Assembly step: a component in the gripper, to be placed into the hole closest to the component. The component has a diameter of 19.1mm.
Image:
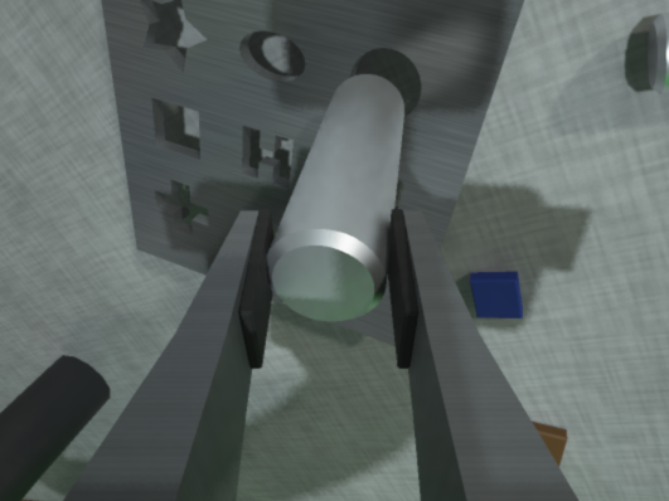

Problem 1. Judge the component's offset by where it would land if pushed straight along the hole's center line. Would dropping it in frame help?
No

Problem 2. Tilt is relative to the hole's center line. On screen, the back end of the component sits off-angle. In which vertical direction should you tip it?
Up

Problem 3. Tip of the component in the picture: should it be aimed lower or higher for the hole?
lower

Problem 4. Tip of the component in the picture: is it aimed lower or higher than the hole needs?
higher

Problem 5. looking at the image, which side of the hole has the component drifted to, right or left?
left

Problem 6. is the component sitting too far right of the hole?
no

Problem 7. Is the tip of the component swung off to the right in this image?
No.

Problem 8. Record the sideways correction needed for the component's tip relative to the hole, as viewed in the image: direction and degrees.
Right, 12°

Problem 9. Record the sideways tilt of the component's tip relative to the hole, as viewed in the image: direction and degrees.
Left, 12°
